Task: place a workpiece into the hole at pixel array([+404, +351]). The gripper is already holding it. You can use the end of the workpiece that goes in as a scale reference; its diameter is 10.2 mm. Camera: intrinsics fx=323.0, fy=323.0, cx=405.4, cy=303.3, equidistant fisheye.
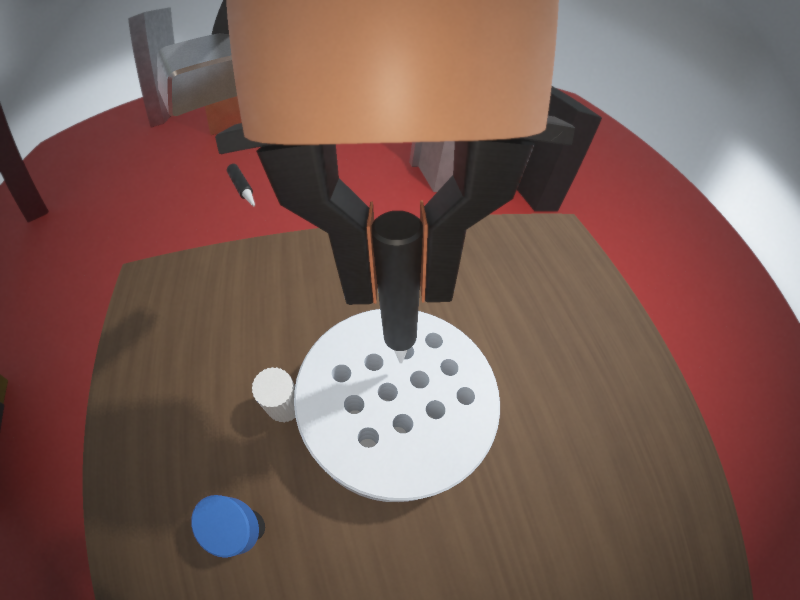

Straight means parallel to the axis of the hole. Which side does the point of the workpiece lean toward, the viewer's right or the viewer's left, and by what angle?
The viewer's right, 6°
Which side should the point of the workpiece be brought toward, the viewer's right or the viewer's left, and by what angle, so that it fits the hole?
The viewer's left, 6°
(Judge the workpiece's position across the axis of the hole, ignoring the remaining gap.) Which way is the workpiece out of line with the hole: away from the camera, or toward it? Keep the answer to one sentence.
It is out of line toward the camera.
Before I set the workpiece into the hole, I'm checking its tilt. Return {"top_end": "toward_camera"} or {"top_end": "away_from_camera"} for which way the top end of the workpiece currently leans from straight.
{"top_end": "toward_camera"}
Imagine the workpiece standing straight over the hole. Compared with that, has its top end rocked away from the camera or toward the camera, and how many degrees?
Toward the camera, 4 degrees.
